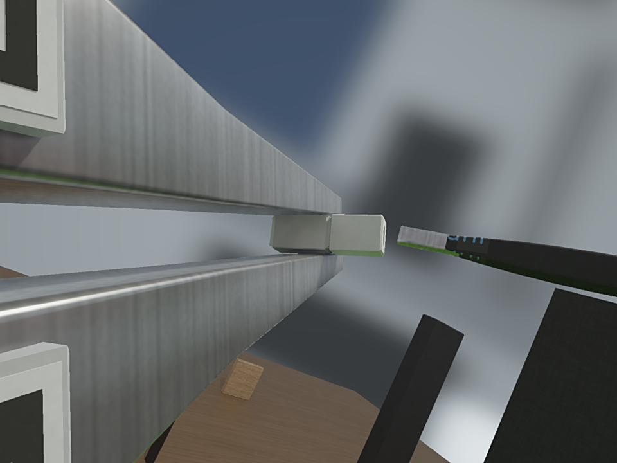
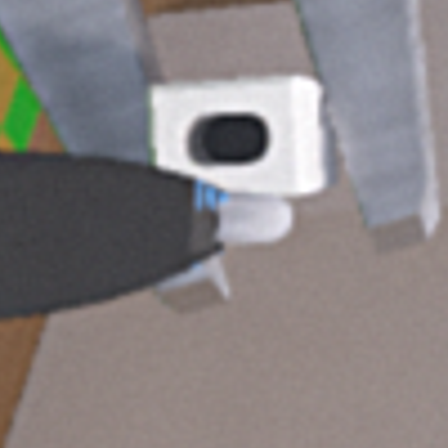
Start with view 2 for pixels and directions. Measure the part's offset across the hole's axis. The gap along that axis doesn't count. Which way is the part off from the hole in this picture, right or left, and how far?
Right, 1.6 mm
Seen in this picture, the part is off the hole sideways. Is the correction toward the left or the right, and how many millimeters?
Toward the left, 1.6 mm
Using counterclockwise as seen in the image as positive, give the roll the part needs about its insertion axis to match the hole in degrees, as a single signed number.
7
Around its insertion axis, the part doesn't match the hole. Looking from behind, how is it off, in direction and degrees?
Clockwise by 7°
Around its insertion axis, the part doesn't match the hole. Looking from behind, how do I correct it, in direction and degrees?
Counter-clockwise by 7°
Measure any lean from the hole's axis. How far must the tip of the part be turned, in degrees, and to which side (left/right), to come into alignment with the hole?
10 degrees, left
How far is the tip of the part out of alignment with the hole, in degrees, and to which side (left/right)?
10 degrees, right
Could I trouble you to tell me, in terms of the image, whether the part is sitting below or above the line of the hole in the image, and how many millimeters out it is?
Below, 3.9 mm
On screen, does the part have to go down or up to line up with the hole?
Up
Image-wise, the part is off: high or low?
Low
